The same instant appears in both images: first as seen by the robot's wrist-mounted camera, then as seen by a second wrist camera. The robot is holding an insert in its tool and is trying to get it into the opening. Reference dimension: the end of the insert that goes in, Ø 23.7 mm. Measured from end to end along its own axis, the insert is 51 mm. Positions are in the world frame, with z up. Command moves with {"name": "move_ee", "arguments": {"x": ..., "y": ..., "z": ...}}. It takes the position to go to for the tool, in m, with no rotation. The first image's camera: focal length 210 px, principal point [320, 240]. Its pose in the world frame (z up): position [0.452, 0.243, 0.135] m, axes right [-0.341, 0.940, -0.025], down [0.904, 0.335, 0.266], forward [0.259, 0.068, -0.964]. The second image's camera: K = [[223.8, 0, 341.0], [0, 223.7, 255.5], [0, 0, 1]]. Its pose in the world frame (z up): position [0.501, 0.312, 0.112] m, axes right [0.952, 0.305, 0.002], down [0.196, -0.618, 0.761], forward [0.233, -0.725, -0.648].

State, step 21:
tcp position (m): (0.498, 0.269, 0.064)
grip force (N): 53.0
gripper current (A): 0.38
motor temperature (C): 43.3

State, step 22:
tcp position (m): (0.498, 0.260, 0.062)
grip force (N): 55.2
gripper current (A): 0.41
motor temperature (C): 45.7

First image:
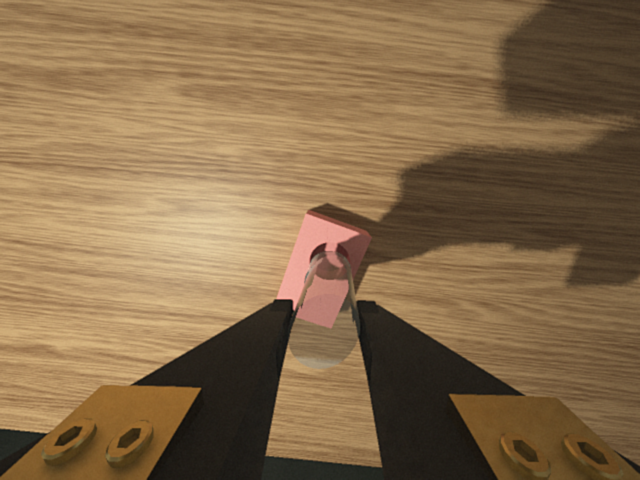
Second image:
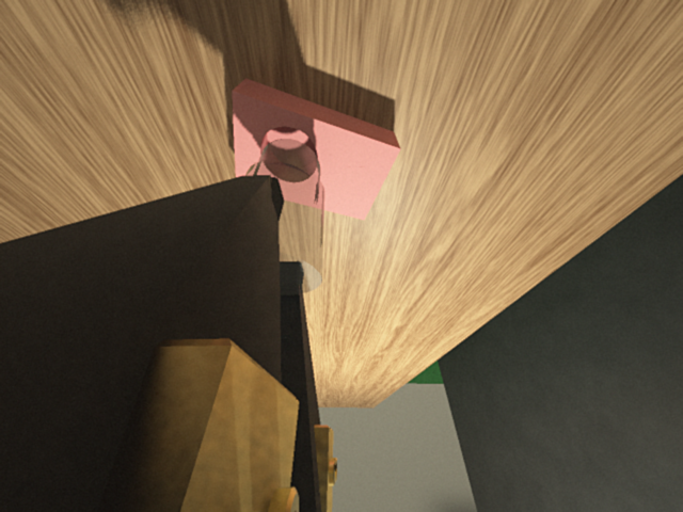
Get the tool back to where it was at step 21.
{"name": "move_ee", "arguments": {"x": 0.498, "y": 0.269, "z": 0.064}}

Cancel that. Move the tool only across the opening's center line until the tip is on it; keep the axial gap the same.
{"name": "move_ee", "arguments": {"x": 0.496, "y": 0.259, "z": 0.062}}
